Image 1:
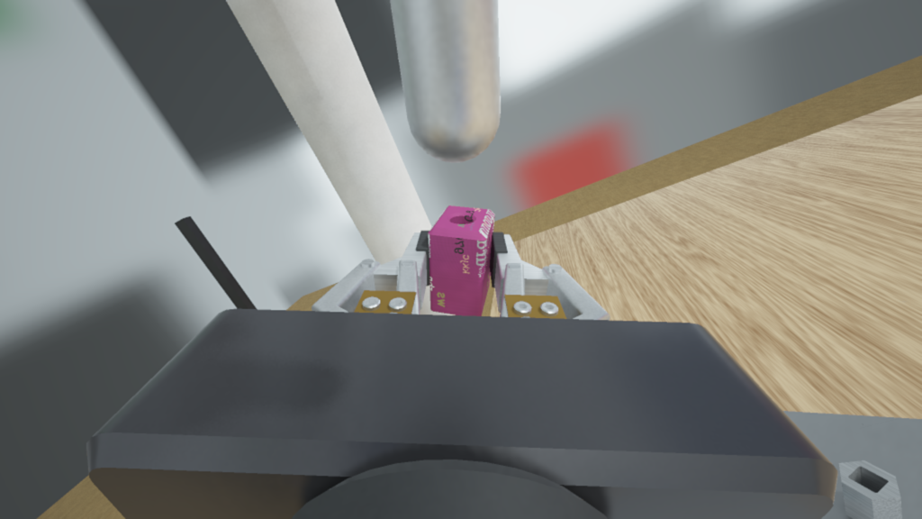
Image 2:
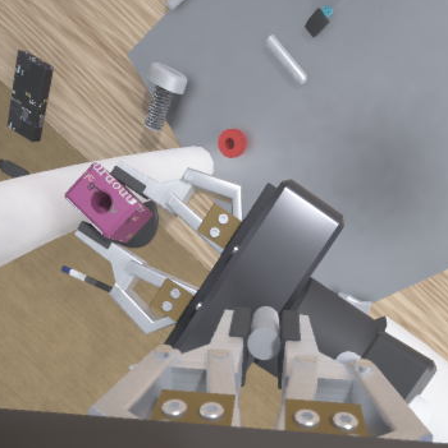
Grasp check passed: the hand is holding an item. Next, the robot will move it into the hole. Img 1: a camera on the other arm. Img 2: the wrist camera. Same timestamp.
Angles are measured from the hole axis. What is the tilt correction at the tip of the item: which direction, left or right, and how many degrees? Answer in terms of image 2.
Left, 4°
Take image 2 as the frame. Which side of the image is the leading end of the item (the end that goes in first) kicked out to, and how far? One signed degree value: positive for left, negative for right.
-4°
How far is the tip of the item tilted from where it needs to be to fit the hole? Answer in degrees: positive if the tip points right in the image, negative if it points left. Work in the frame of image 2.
+4°
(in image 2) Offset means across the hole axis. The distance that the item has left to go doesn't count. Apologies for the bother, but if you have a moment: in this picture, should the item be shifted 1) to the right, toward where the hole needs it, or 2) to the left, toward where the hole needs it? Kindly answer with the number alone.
2
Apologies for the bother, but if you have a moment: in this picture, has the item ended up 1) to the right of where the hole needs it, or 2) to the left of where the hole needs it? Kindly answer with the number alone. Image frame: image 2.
1
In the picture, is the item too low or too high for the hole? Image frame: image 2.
It's too low in the picture.
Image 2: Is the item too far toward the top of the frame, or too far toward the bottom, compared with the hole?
Too far toward the bottom
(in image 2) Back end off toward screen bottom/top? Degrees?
Toward screen bottom, 4°
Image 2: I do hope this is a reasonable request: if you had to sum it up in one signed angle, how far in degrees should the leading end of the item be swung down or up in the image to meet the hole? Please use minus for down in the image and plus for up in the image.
-4°
